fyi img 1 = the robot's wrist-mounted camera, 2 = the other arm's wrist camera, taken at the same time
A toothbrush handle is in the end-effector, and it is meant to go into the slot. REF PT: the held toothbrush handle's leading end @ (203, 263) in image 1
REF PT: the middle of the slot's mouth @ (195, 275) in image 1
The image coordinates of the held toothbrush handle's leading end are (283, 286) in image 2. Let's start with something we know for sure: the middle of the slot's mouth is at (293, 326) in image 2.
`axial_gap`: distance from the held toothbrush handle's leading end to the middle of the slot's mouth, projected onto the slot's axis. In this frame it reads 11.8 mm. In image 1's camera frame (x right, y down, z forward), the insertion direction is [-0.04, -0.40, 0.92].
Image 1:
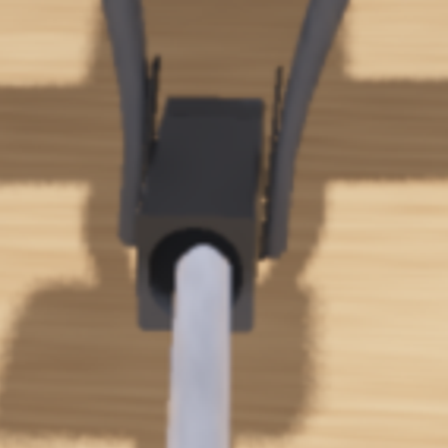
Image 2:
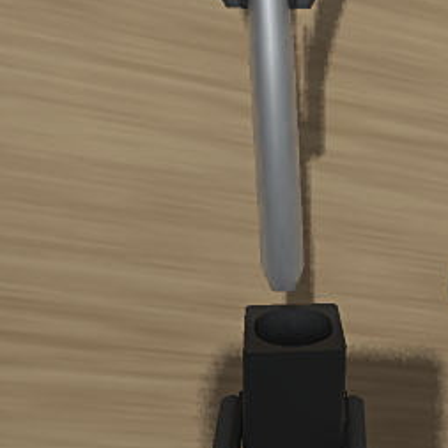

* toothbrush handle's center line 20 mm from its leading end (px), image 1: (200, 348)
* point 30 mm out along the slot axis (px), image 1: (176, 391)
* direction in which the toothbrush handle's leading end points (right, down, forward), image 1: [-0.10, -0.45, 0.89]
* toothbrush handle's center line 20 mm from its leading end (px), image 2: (278, 173)
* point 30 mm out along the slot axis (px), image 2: (296, 172)
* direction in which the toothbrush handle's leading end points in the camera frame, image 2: [0.02, 0.98, 0.20]
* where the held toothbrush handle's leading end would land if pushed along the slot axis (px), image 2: (283, 348)
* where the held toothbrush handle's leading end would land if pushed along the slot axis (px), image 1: (209, 223)

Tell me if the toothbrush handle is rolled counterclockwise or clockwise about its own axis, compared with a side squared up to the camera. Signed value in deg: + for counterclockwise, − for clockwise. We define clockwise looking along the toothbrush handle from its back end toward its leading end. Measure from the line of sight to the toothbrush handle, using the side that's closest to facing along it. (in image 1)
0

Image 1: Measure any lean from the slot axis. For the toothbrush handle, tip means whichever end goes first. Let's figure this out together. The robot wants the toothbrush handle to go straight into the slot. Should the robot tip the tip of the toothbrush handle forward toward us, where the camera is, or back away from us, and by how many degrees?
Back away from us, 3 degrees.

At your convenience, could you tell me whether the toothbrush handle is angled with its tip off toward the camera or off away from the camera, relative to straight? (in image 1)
Toward

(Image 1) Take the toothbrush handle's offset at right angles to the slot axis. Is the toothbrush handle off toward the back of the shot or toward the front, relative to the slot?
Toward the front

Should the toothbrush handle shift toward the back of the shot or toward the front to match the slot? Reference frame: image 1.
Toward the back

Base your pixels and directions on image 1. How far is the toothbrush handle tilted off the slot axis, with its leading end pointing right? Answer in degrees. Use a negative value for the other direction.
-4

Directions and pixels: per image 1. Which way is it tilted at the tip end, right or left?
left

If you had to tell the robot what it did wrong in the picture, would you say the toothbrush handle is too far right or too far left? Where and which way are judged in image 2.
I'd say it's too far left.

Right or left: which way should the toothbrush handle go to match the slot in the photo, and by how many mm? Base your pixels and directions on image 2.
Right, 1.8 mm

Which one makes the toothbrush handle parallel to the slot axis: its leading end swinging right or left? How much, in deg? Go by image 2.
4° left
